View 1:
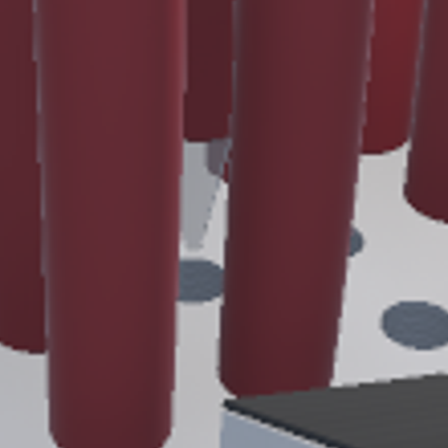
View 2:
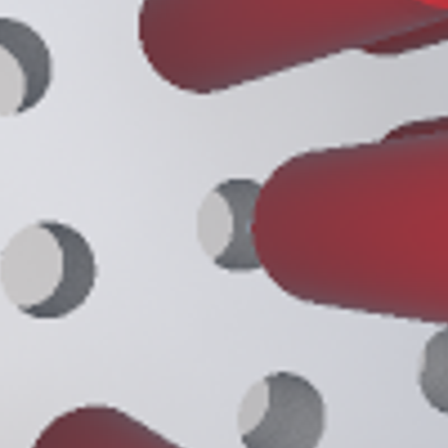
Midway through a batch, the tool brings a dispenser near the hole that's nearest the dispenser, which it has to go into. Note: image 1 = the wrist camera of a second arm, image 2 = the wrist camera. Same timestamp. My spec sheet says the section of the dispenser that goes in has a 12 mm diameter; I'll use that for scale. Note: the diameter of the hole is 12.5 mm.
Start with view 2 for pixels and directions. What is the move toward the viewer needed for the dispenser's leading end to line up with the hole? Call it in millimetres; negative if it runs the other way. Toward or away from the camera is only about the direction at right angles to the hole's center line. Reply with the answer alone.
0
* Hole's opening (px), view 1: (191, 280)
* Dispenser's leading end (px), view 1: (193, 246)
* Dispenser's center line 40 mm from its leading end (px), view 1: (200, 17)
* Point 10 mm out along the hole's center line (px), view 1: (193, 229)
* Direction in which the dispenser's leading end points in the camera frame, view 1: [0.07, 0.89, 0.46]
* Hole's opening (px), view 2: (241, 225)
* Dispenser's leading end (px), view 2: (255, 226)
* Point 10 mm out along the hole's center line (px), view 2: (265, 225)
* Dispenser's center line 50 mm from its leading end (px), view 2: (424, 228)
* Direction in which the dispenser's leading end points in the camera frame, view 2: [-0.26, 0.03, 0.96]
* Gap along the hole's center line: 7 mm
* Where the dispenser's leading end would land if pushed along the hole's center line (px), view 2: (240, 225)
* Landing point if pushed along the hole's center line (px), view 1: (191, 279)
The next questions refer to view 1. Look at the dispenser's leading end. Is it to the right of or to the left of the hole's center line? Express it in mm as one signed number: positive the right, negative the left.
0
